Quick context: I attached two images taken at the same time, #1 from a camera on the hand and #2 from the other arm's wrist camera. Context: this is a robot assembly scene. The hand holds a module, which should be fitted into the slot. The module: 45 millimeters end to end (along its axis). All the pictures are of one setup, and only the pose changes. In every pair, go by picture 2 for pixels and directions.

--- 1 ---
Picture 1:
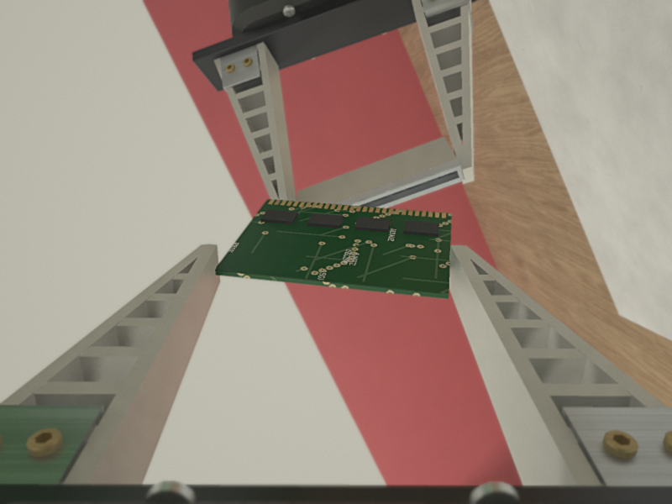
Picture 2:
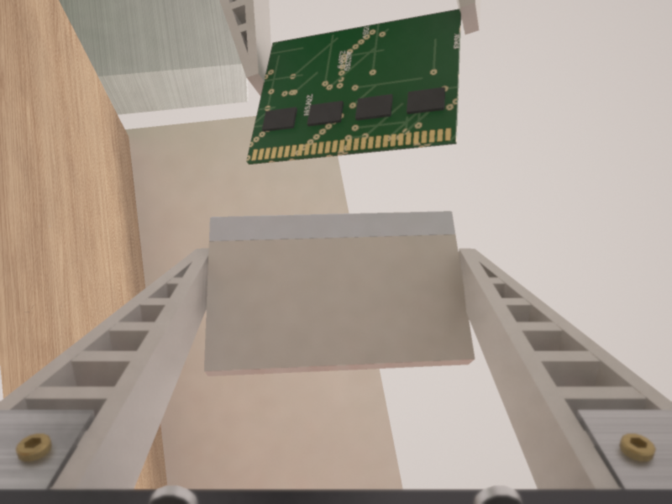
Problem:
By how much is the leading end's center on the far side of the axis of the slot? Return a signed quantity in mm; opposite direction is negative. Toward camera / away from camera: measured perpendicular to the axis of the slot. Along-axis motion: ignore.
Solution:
-6
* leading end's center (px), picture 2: [344, 153]
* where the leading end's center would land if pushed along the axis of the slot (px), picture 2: [348, 206]
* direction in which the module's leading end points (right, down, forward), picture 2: [-0.12, 0.90, -0.42]
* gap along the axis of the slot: 16 mm

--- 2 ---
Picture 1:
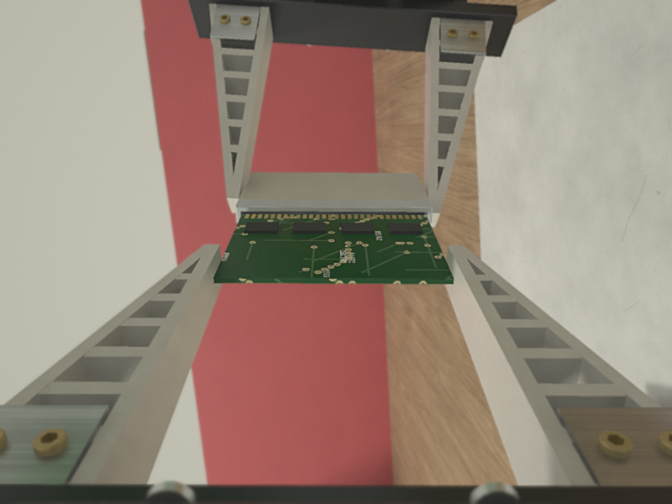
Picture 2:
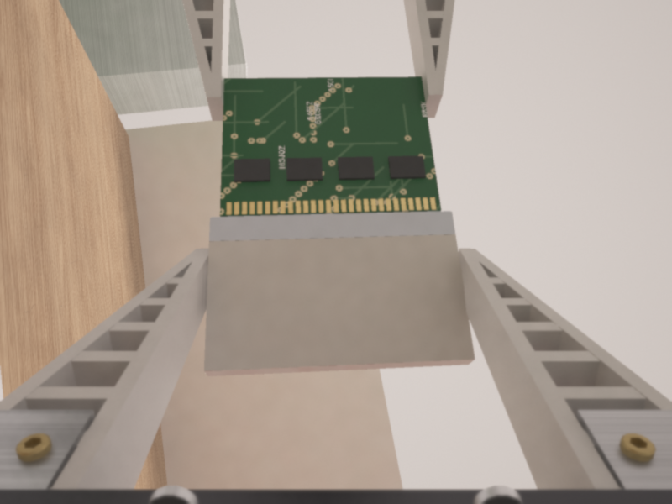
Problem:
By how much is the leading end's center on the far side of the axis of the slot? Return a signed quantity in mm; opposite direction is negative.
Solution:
0
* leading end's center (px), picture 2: [332, 214]
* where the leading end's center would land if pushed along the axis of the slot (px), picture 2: [332, 218]
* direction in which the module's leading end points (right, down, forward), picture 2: [0.06, 0.91, -0.40]
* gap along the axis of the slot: 1 mm

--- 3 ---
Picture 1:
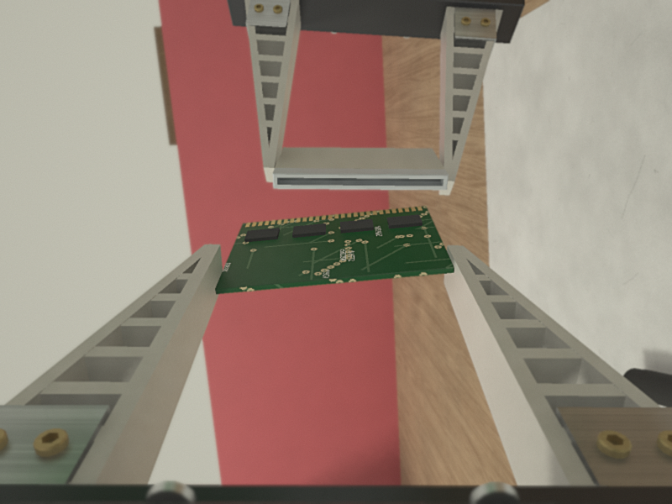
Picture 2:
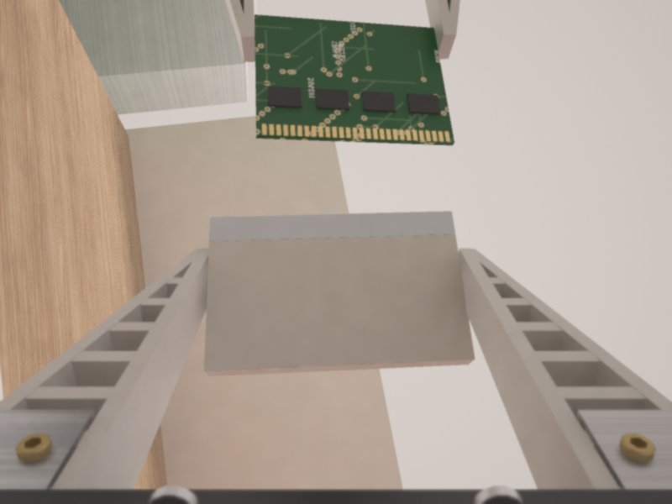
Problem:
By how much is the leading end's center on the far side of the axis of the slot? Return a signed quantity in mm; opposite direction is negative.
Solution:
4
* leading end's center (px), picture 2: [358, 141]
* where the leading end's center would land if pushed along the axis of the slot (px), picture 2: [365, 223]
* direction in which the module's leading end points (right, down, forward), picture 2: [0.07, 0.92, -0.40]
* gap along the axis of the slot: 27 mm

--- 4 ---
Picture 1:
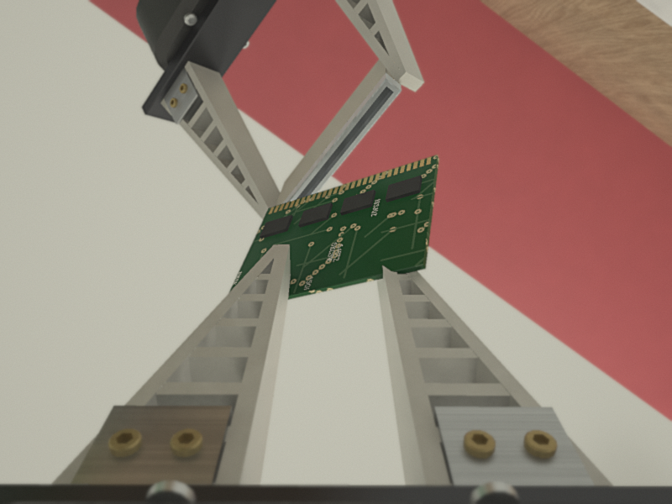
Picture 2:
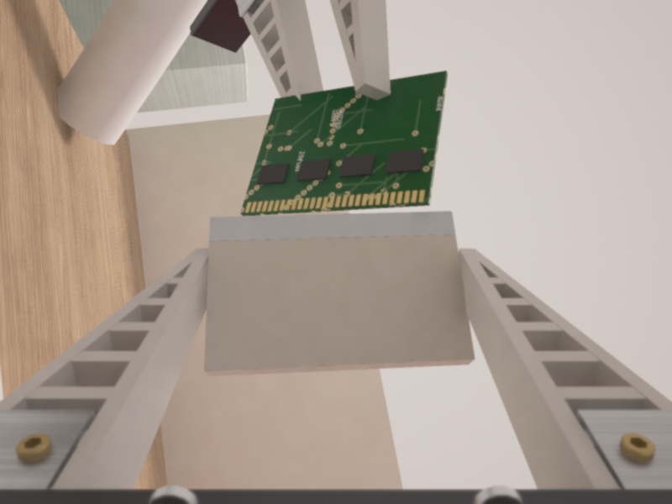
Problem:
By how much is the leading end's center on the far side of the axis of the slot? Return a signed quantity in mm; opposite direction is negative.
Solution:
7
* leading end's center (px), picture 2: [327, 210]
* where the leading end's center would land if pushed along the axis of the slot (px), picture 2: [328, 230]
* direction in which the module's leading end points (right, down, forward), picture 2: [-0.19, 0.89, -0.43]
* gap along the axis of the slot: 6 mm
